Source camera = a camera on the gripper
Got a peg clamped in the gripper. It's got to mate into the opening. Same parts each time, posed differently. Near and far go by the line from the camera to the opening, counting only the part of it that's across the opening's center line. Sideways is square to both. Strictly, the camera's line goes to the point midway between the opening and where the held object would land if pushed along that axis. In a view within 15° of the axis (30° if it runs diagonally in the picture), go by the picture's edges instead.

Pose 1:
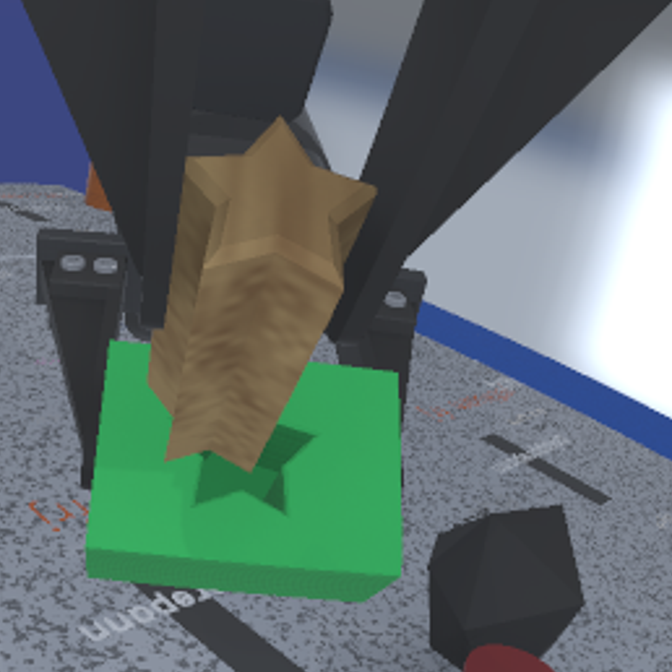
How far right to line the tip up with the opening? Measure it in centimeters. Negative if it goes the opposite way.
0.7
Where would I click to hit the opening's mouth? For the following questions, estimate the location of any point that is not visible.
(244, 448)
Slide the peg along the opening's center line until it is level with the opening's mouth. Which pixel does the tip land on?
(204, 441)
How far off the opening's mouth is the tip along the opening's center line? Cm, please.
1.1 cm

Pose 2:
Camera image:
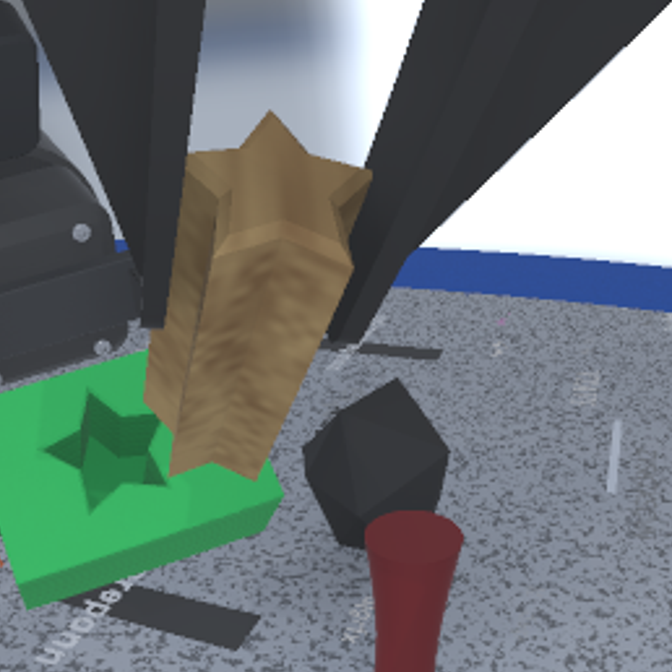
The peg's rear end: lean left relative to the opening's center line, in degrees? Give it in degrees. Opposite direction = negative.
0
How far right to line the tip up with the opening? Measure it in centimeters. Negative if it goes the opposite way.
-1.7
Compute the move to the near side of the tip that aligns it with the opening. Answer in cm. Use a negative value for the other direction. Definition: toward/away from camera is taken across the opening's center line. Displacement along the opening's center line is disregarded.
-0.7
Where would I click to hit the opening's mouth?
(110, 447)
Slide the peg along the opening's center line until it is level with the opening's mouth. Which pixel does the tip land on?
(192, 492)
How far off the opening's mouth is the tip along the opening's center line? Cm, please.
3.0 cm

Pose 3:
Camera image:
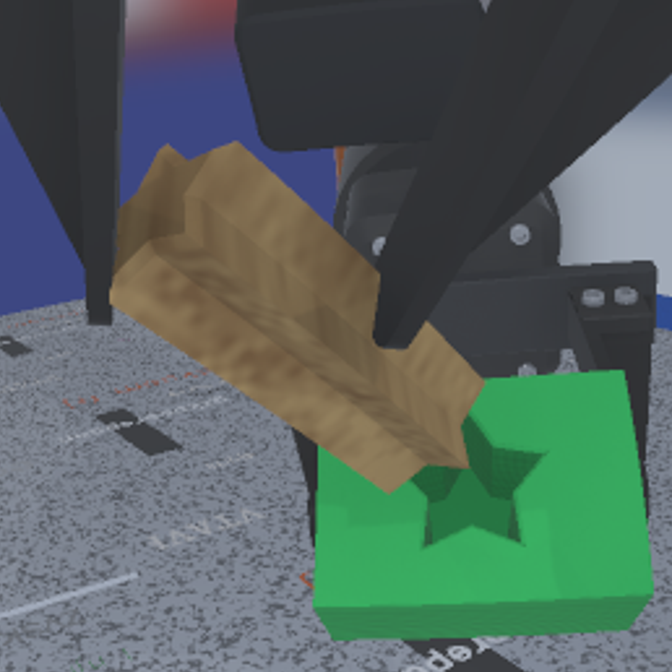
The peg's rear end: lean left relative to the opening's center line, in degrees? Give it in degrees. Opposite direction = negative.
25
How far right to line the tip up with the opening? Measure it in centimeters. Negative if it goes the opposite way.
0.6
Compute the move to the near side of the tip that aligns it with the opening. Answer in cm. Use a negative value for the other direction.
0.4
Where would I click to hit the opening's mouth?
(469, 480)
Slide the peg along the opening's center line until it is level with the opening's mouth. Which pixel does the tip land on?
(431, 461)
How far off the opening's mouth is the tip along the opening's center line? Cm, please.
1.1 cm

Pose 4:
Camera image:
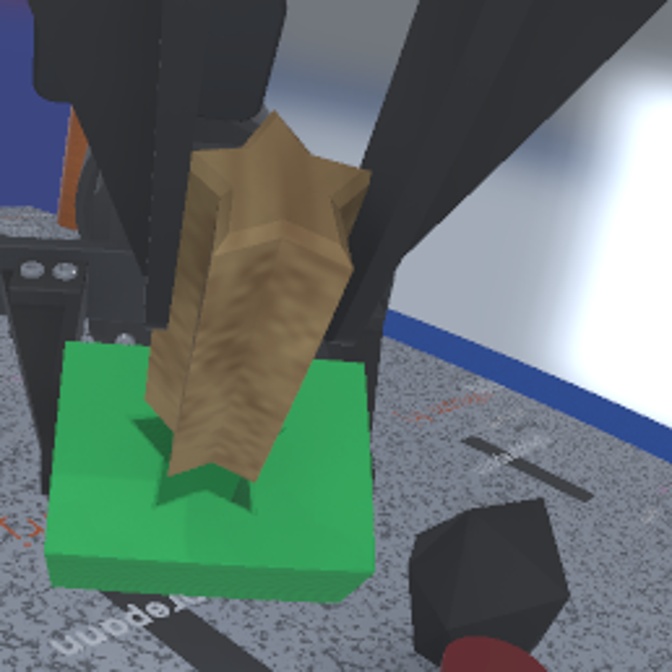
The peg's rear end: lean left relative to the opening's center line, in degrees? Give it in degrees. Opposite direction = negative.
0
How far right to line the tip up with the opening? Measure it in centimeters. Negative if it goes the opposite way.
0.0
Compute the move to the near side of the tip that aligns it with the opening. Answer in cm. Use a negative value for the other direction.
0.0
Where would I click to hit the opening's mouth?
(206, 446)
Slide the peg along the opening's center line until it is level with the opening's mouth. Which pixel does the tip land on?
(206, 446)
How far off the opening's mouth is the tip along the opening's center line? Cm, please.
0.7 cm

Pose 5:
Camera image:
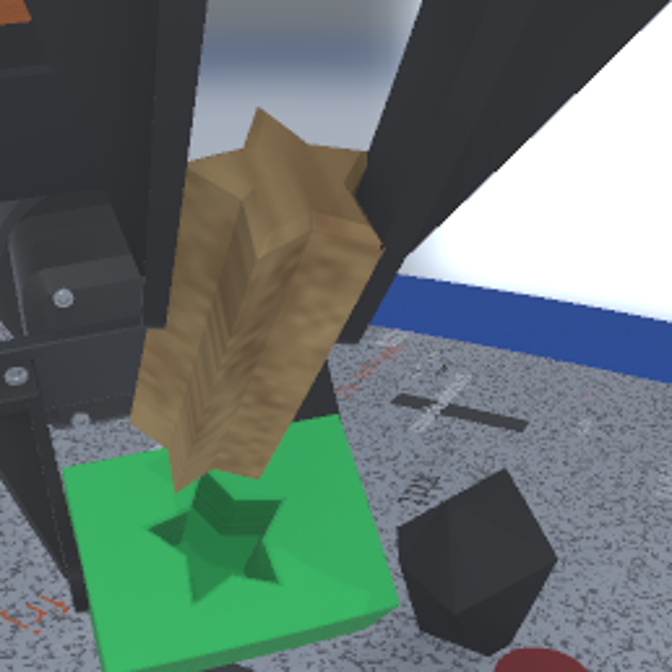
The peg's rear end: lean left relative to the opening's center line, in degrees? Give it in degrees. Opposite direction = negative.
-2
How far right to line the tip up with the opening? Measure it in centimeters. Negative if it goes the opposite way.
0.9
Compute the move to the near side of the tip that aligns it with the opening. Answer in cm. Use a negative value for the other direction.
0.7
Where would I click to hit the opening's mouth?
(222, 534)
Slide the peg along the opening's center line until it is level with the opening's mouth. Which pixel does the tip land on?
(187, 484)
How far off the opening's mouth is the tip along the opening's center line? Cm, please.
2.2 cm

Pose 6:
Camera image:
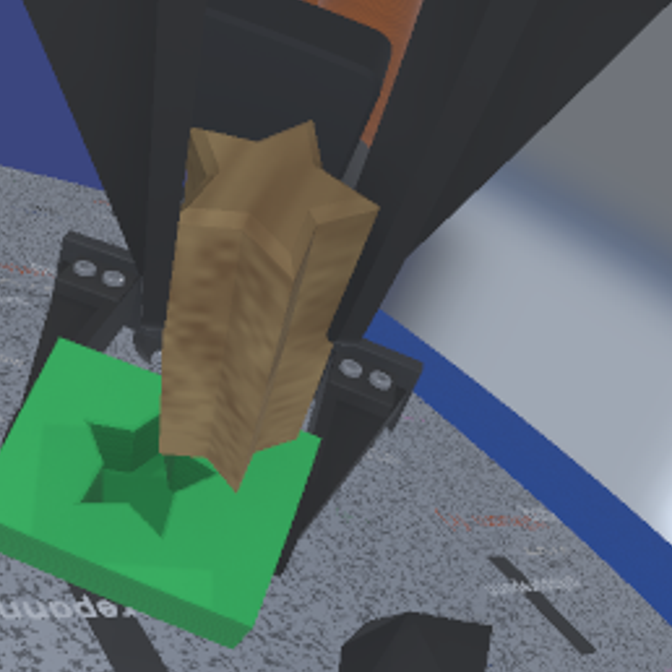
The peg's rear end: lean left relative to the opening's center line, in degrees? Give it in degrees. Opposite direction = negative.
3
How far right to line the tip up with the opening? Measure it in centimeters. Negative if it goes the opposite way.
-1.2
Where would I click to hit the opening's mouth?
(143, 465)
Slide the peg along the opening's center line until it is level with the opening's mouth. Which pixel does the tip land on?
(209, 475)
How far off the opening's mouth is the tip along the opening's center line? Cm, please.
2.0 cm

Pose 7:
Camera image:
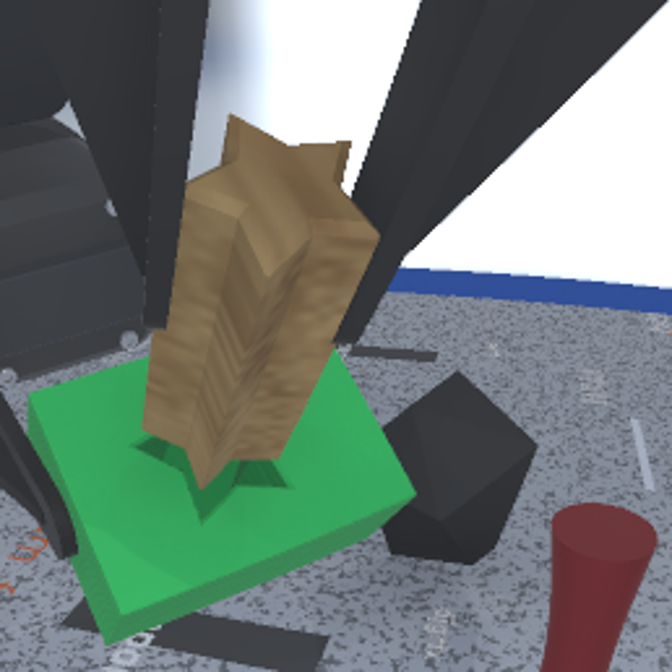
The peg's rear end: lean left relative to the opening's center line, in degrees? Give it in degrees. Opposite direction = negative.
4
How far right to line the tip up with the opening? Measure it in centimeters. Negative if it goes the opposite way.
0.2
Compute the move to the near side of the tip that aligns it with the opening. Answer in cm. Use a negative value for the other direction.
0.1
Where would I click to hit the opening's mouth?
(218, 443)
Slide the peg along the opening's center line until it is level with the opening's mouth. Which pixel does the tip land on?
(211, 432)
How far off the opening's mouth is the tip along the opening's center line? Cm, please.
0.2 cm

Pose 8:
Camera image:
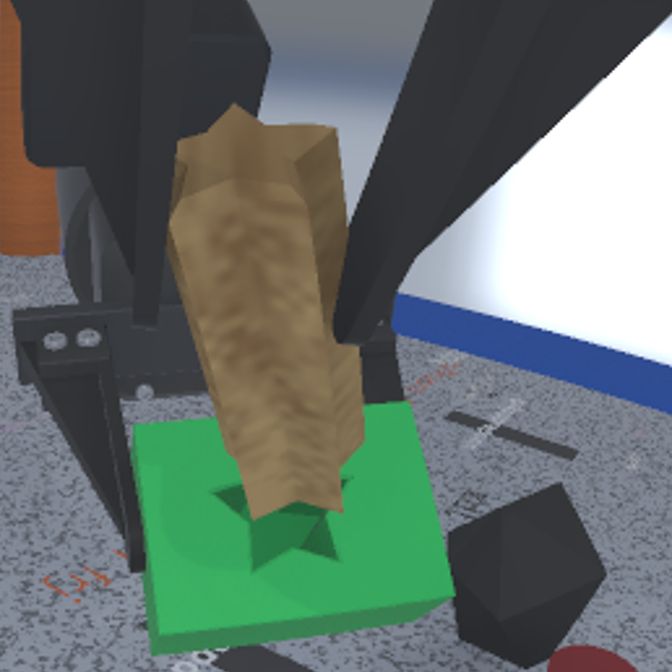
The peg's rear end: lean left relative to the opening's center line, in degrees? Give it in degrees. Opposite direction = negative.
21
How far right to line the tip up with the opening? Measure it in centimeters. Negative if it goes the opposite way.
0.2
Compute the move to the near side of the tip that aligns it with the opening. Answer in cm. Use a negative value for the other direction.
-0.2
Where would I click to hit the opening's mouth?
(286, 506)
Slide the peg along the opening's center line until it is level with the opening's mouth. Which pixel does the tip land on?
(272, 512)
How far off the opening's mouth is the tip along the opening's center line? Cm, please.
2.0 cm
